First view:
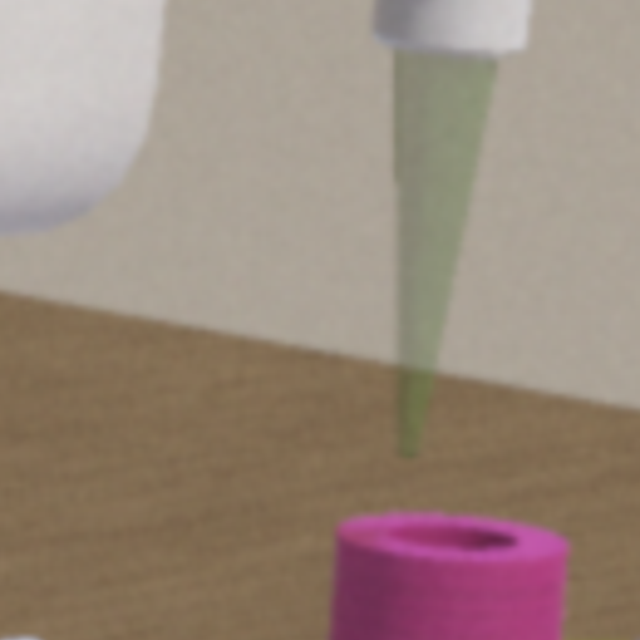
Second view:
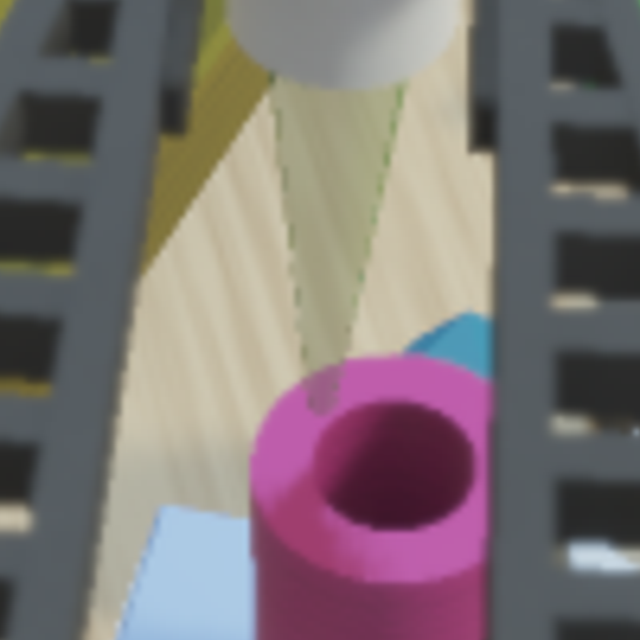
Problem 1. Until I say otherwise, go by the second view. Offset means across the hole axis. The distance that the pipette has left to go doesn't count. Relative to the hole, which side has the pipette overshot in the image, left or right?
Left
